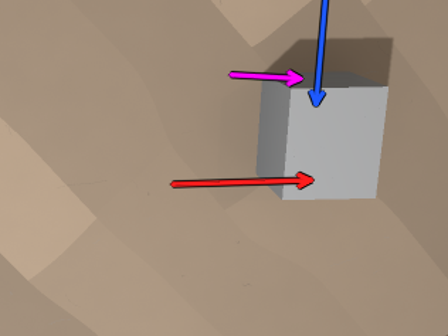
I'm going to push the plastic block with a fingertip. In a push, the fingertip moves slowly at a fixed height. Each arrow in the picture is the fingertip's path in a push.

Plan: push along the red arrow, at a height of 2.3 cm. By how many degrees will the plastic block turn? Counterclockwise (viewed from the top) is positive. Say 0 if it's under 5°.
30

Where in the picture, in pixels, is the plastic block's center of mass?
(317, 133)

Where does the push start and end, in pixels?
From (173, 184) to (310, 180)
